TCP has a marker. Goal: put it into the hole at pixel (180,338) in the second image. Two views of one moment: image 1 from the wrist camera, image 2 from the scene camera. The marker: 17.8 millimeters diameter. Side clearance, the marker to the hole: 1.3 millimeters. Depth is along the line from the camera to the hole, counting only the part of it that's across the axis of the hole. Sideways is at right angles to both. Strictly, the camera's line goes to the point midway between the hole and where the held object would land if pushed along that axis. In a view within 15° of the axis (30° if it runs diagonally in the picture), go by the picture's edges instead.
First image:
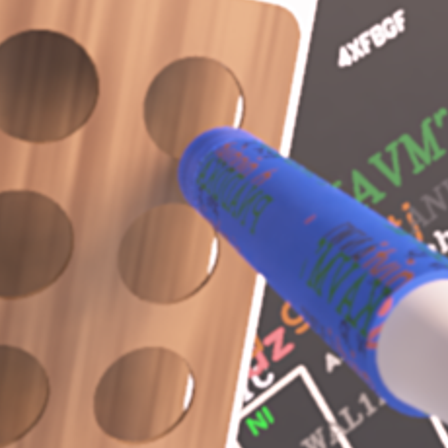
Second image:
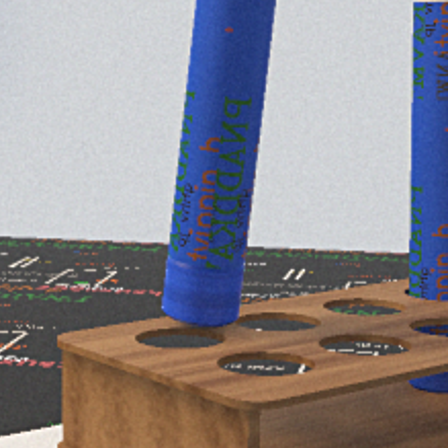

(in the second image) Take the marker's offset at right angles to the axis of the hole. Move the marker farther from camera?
No
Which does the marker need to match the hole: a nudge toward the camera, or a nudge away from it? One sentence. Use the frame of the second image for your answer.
It needs a nudge toward the camera.
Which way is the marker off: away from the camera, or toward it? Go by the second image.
away
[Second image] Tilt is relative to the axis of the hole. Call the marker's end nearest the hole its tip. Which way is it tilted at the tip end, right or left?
left
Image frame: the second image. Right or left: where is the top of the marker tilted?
right
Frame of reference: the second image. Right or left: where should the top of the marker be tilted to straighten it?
left
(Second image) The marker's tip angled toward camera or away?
away
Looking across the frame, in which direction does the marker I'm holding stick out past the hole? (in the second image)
To the right.
